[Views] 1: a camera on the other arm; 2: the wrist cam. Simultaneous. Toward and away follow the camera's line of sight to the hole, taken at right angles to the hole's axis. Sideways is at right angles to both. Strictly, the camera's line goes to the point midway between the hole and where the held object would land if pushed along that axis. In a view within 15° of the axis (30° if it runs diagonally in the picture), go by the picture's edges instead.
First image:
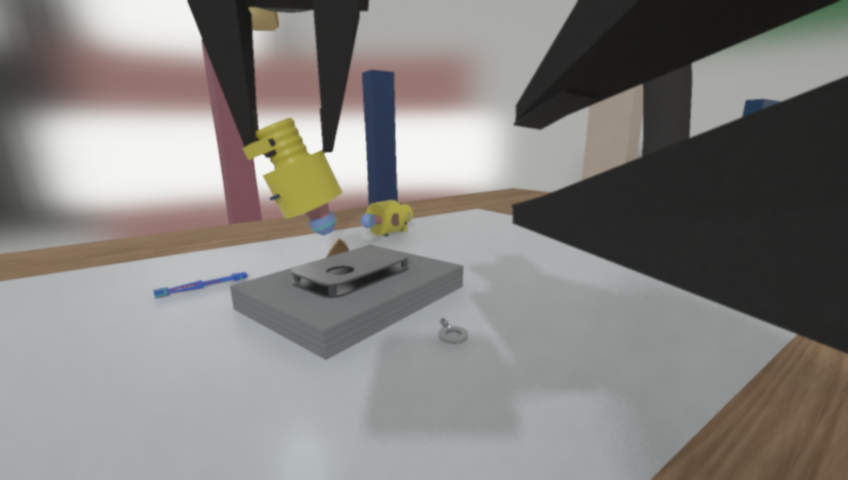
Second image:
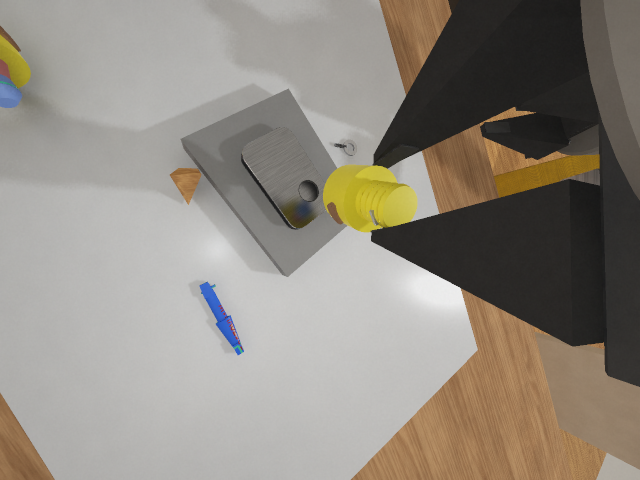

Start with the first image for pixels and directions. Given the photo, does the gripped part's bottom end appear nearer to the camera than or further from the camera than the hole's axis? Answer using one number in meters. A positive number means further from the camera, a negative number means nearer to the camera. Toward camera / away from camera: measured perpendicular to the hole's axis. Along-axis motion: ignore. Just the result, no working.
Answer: -0.0099

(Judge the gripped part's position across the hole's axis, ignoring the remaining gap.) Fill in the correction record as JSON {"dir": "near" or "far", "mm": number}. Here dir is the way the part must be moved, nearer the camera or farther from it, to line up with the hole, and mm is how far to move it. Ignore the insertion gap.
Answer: {"dir": "far", "mm": 9.9}

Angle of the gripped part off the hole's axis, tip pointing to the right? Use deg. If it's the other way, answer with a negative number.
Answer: +21

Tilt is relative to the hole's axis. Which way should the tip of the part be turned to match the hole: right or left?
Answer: Left
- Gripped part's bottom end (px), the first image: (328, 232)
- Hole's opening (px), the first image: (340, 270)
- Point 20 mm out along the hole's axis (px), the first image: (338, 242)
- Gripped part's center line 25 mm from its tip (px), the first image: (310, 196)
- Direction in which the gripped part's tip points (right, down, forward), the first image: [0.37, 0.87, 0.32]
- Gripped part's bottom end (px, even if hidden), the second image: (335, 190)
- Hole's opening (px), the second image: (308, 190)
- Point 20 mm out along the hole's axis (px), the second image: (318, 184)
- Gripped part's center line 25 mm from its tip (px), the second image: (352, 195)
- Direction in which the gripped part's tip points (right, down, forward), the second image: [-0.39, -0.34, 0.86]
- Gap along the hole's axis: 0.0293 m
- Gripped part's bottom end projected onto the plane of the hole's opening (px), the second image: (319, 198)
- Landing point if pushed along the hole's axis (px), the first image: (331, 275)
